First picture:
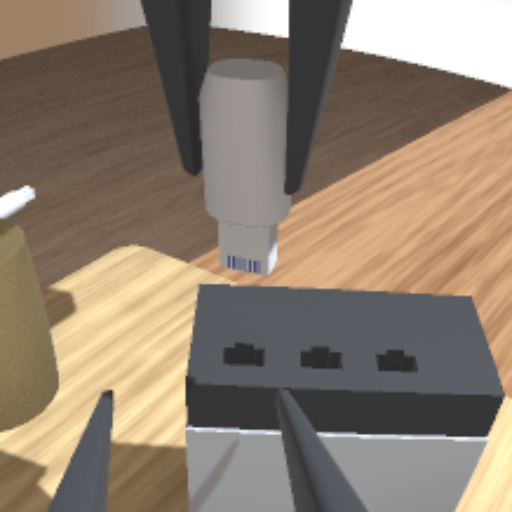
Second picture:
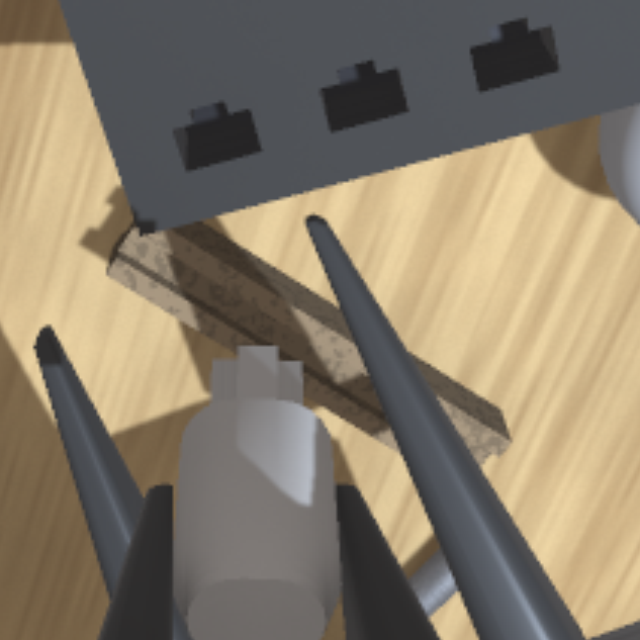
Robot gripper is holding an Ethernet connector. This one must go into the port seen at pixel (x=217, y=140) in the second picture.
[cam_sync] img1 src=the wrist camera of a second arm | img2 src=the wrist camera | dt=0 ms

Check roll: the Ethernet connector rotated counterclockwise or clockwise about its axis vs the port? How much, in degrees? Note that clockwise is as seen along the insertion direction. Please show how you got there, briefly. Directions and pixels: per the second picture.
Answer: Across its leading end, its midline runs from (211, 380) to (300, 381)
Matched to the port, that would run from (213, 390) to (299, 370)
So it's rolled about 17° clockwise
So: 17° clockwise
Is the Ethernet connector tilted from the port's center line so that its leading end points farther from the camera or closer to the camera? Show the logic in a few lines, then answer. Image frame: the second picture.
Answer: If it were straight, the Ethernet connector would be seen about 30° from end-on
It's seen about 32° from end-on
Its rear end leans 32 - 30 = 2° farther from the camera, so its leading end points closer to the camera
So: closer
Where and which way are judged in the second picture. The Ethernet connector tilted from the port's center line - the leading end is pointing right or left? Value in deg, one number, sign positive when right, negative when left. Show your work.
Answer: Leading end at (256, 380)
30 mm back along its center line: (256, 522)
If it were straight, that would be at (261, 514)
The difference has a component of 5.4 px left
At about 8.81 px/mm, that's 5.4 / 8.81 = 0.6 mm
Its rear end leans asin(0.6 / 30) = 1° that way, so its leading end points right
So: 1
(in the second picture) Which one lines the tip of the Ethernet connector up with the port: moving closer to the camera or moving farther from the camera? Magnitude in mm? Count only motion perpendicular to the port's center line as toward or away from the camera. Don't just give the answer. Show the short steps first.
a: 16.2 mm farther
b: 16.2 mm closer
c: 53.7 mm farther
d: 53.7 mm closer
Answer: The second picture: leading end at (256, 380), port at (217, 140)
The first picture: leading end at (248, 264), port at (243, 356)
Let g be the gap along the axis, d the offset away from the second picture's camera, and s the offset to the right in the second picture
s ≈ 4.8 mm
In the second picture it looks 31.0 mm out along the axis: 0.36 g + 0.93 d - 0.03 s = 31.0
In the first picture it looks 21.1 mm out along the axis: 0.73 g - 0.66 d - 0.18 s = 21.1
Solving: g = 44.7 mm, d = 16.2 mm
So: b
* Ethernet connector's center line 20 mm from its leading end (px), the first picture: (247, 188)
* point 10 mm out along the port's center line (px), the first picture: (244, 330)
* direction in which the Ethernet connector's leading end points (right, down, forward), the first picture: [0.07, 0.72, 0.68]
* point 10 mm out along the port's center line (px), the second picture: (217, 165)
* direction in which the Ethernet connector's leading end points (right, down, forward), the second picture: [0.02, -0.53, 0.85]
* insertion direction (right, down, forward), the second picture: [0.00, -0.50, 0.86]
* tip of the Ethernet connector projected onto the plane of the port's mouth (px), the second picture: (250, 236)
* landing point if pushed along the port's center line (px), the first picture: (243, 398)
